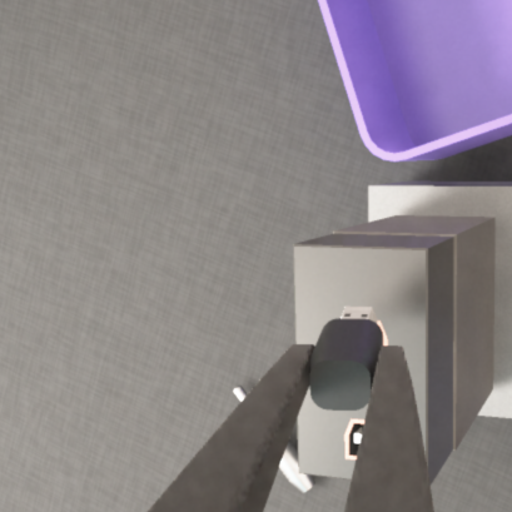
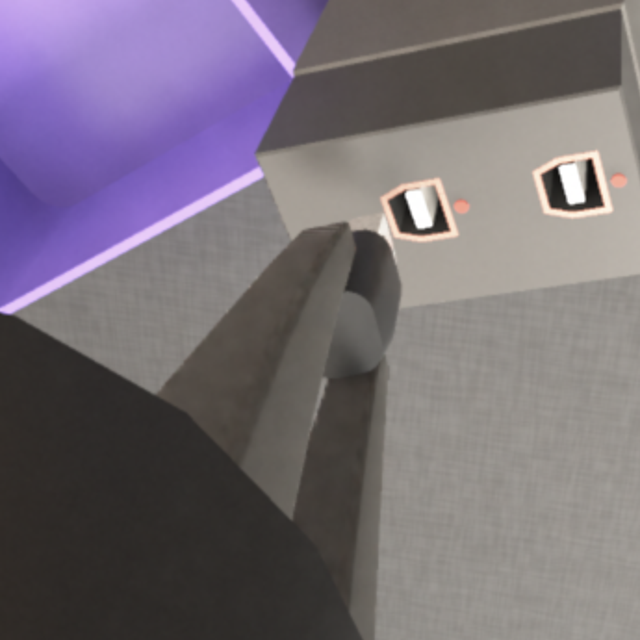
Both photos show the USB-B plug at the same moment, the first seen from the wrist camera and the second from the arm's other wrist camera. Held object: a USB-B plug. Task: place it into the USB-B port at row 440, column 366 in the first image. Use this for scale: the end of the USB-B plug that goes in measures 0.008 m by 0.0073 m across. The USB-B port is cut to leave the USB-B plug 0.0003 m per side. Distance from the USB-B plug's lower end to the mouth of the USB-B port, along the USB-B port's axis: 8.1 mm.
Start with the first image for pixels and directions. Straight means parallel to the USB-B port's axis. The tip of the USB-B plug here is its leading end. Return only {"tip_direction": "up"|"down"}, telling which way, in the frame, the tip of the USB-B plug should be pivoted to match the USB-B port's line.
{"tip_direction": "down"}
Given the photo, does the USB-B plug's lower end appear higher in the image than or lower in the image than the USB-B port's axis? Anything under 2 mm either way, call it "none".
higher
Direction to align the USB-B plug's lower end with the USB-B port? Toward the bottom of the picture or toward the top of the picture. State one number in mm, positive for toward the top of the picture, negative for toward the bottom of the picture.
-29.5
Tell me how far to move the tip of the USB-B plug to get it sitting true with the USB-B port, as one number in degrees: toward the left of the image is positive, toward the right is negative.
-13°
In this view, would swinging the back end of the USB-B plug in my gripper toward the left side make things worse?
No
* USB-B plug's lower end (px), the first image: [359, 322]
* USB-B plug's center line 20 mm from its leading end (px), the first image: [347, 359]
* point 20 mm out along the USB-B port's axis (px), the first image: [334, 474]
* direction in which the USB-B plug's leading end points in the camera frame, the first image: [0.07, -0.28, 0.96]
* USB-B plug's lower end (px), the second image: [366, 242]
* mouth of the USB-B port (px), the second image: [571, 187]
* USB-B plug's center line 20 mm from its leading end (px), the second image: [350, 297]
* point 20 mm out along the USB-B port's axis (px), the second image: [566, 270]
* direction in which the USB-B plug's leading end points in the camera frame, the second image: [0.07, -0.28, 0.96]
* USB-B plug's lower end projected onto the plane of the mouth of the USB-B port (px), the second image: [376, 210]
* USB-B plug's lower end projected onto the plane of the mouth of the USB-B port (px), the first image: [371, 314]
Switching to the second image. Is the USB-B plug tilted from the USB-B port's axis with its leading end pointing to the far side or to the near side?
far side
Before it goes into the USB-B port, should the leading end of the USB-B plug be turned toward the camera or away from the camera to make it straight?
toward
